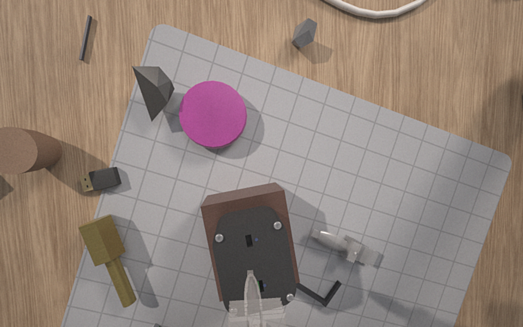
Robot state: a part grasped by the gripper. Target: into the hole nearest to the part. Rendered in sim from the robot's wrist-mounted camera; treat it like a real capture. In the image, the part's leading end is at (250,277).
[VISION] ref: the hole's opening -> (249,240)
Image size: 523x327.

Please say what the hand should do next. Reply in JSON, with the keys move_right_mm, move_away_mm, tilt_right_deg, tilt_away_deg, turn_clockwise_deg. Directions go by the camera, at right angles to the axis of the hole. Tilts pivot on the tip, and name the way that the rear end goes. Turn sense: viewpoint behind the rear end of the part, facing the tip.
{"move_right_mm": 1.9, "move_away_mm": -5.7, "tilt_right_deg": 0, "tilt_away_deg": 7, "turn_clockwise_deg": -10}
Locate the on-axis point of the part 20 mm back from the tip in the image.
(252,299)
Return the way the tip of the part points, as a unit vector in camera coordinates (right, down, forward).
[-0.10, 0.05, 0.99]
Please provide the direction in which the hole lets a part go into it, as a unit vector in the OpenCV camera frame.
[-0.11, -0.07, 0.99]
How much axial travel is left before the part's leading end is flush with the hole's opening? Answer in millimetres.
30.9 mm
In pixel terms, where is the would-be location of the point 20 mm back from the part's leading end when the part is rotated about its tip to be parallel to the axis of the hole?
(252,304)
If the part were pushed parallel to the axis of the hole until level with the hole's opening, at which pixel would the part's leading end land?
(247,249)
